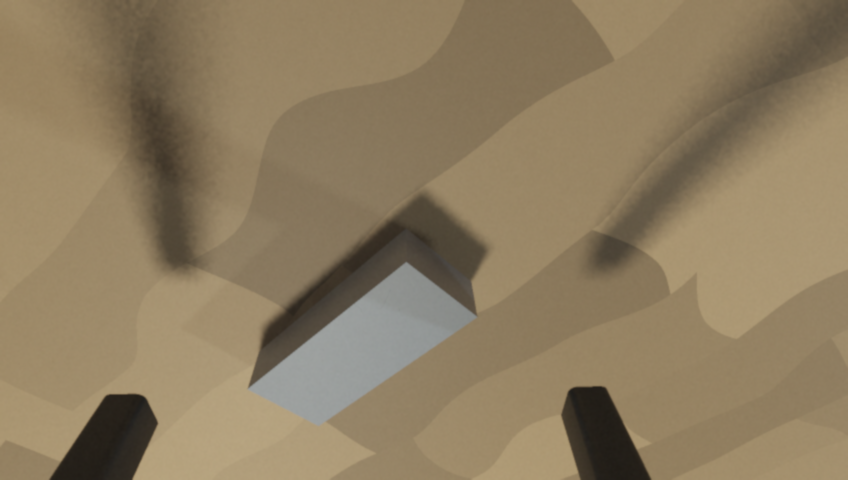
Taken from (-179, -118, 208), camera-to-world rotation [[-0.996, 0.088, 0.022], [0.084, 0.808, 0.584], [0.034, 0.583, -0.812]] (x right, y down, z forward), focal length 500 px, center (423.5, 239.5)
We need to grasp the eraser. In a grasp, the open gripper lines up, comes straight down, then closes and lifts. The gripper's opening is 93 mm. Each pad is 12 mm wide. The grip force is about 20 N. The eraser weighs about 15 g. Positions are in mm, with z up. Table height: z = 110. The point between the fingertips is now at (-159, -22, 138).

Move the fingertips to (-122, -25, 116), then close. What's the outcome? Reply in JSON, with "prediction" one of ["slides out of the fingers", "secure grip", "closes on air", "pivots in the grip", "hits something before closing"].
{"prediction": "hits something before closing"}

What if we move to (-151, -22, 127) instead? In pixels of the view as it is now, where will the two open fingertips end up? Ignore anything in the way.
(138, 375) and (521, 370)

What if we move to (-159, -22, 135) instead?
(157, 401) and (561, 394)
